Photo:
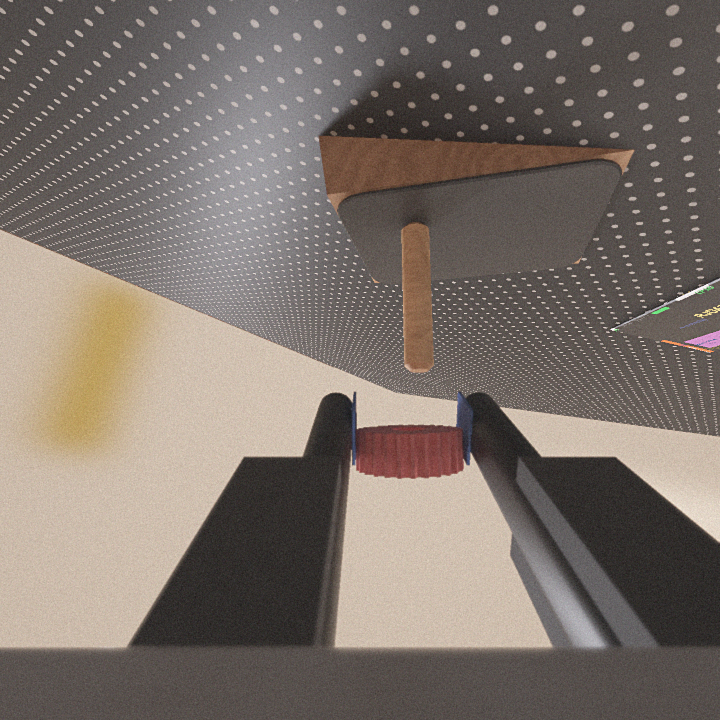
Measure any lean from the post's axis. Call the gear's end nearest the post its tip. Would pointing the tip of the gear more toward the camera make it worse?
Yes
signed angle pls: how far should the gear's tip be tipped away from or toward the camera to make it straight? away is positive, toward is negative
+10°
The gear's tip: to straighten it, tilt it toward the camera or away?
Away, by 10°.
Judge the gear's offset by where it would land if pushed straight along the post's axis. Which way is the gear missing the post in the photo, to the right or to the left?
It's missing it to the left.
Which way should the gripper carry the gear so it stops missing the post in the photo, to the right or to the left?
It should carry it to the right.
